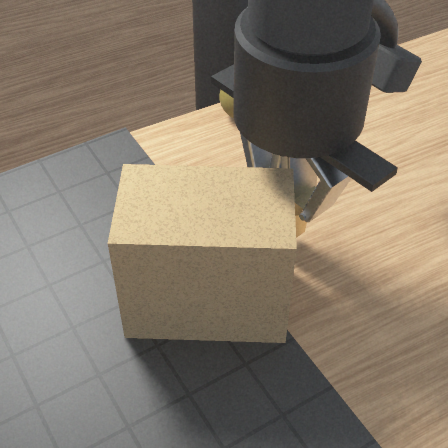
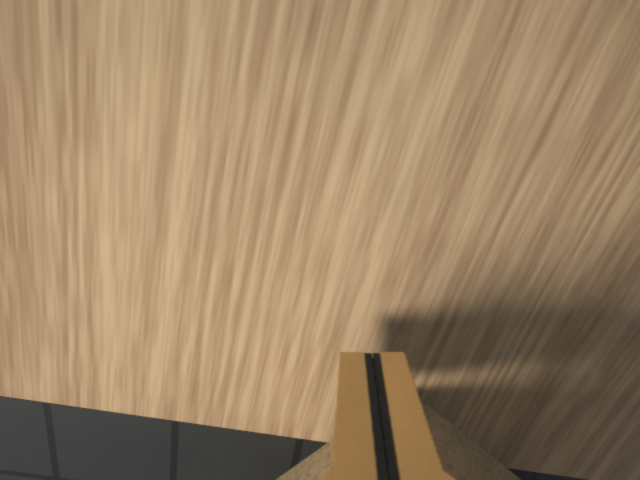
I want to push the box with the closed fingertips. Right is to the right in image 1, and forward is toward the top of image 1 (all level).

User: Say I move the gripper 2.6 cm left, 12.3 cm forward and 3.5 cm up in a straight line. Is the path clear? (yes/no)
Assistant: yes
